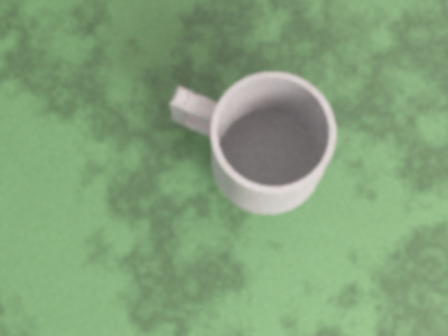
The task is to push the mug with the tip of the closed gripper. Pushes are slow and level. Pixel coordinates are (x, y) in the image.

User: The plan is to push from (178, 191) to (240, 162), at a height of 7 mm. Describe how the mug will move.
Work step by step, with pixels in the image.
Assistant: In the image, it goes mostly right.
The center of mass is at (260, 144). Projected to the push's height, it's at (258, 153).
The push's line passes through the center of mass.
Pushing right, through the center of mass, slides it with almost no turn.
Answer: It slides along with almost no turn.
